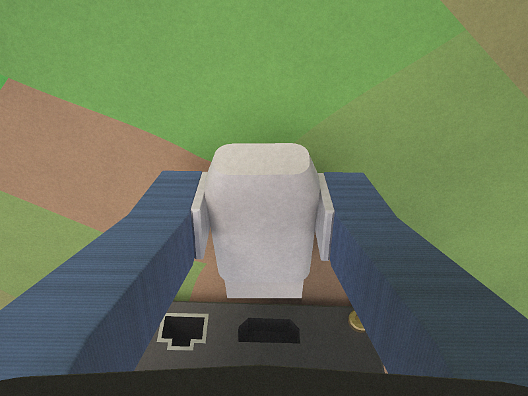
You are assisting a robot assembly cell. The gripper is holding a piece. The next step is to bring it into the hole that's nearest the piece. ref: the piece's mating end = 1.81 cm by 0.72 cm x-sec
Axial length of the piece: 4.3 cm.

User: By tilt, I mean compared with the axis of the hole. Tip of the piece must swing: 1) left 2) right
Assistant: 1
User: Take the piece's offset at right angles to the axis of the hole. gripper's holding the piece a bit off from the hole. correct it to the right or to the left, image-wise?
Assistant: to the right
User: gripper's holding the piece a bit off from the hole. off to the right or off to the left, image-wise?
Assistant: to the left
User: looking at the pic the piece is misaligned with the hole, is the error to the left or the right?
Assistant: to the left
